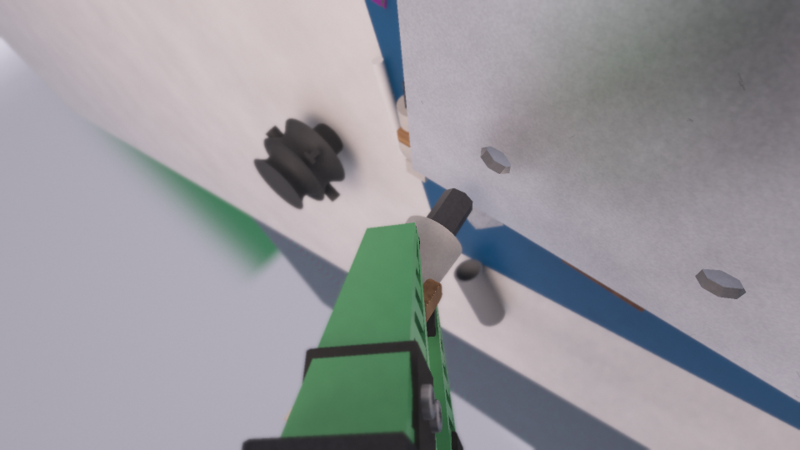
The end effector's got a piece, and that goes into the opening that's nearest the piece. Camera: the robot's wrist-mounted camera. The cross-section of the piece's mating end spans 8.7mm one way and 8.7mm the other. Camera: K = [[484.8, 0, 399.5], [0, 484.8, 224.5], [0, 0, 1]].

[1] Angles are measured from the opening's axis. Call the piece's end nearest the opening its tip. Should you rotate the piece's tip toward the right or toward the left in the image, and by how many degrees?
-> Toward the right, 6°

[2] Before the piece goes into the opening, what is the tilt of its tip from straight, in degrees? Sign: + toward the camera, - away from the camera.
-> -3°

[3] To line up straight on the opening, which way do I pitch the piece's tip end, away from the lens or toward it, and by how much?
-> Toward the lens, 3°

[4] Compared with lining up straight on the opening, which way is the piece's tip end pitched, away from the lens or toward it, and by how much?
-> Away from the lens, 3°

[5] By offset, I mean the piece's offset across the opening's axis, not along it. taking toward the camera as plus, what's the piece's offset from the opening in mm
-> -11.0 mm
